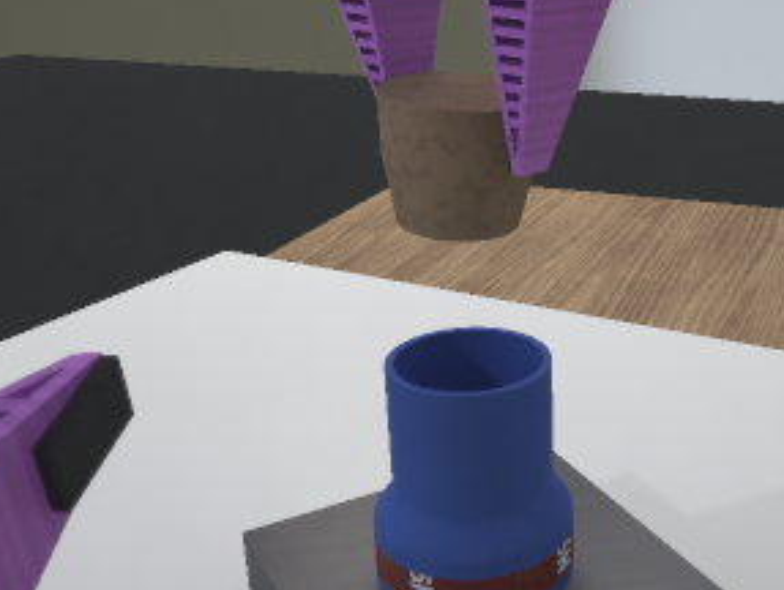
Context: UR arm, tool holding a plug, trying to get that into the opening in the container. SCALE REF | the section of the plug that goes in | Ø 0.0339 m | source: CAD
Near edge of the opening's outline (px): (470, 392)
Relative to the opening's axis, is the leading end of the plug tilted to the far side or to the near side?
Far side
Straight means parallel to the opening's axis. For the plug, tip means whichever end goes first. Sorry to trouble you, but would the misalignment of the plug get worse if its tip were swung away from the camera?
Yes
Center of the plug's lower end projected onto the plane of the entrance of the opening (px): (463, 348)
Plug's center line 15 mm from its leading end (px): (460, 155)
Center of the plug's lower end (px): (458, 219)
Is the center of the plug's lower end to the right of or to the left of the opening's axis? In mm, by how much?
1.1 mm left
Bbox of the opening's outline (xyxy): [393, 330, 542, 392]
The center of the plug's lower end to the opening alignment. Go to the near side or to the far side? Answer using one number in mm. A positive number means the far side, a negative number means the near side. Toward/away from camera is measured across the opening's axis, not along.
-6.1
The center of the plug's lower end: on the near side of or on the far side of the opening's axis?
Far side
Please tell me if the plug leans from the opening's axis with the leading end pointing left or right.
Left
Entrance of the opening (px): (468, 359)
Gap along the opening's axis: 31.9 mm
